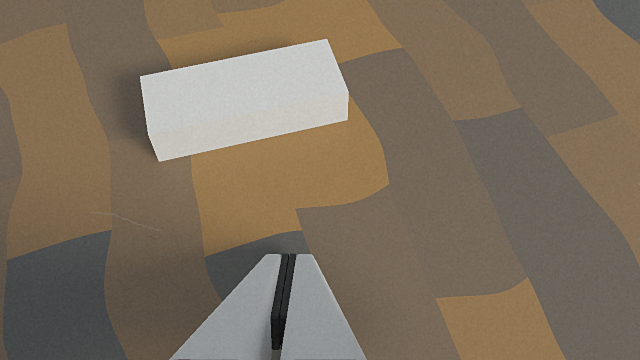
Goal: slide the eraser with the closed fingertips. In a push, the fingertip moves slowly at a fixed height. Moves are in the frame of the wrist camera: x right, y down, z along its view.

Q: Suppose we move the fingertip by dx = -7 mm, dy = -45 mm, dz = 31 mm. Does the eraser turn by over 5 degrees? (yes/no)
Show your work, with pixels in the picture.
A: The push goes from (289, 267) to (272, 100).
In the picture, it goes mostly up.
The center of mass is at (245, 98).
The push's line passes right of the center of mass.
Pushing up, right of the center of mass, turns it counterclockwise.
Answer: yes
